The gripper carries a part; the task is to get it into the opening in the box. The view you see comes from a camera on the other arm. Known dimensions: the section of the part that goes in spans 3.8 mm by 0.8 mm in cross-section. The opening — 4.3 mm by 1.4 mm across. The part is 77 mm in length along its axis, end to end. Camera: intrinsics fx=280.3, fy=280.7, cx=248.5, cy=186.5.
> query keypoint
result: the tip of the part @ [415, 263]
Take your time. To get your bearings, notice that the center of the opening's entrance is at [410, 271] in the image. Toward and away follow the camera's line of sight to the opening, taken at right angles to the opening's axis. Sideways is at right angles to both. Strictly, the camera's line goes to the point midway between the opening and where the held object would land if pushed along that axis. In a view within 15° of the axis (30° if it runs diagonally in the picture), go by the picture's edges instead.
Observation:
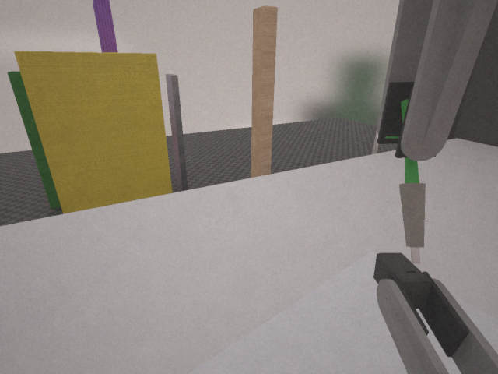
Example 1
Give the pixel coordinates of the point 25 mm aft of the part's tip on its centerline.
[413, 208]
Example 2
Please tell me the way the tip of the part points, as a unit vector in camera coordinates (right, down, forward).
[0.00, 1.00, -0.09]
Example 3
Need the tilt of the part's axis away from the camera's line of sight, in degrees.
81
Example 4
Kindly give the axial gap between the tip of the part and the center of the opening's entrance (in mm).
6.3
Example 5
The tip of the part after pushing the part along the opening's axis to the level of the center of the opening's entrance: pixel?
[413, 275]
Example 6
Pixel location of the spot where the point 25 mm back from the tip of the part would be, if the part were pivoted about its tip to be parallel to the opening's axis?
[425, 212]
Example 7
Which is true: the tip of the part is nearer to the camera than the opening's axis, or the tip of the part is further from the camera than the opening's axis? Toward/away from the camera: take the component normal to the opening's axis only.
Nearer
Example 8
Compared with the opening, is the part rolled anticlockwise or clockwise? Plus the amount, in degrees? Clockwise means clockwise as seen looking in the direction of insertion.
Hard to tell from this view: probably between 27 degrees clockwise and 21 degrees anticlockwise. A closer look or another angle would help.
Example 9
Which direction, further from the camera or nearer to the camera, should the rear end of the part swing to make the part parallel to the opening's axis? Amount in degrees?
18 degrees nearer
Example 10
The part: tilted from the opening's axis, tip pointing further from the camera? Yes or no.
No
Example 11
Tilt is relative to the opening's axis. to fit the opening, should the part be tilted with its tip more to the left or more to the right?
left
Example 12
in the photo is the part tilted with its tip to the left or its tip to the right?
right
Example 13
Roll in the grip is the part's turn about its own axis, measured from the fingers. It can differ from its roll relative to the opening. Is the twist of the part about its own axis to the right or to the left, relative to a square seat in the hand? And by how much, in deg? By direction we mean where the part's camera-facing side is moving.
Can't tell exactly from this view: somewhere between 9 degrees left and 39 degrees right. A closer look or another angle would help.
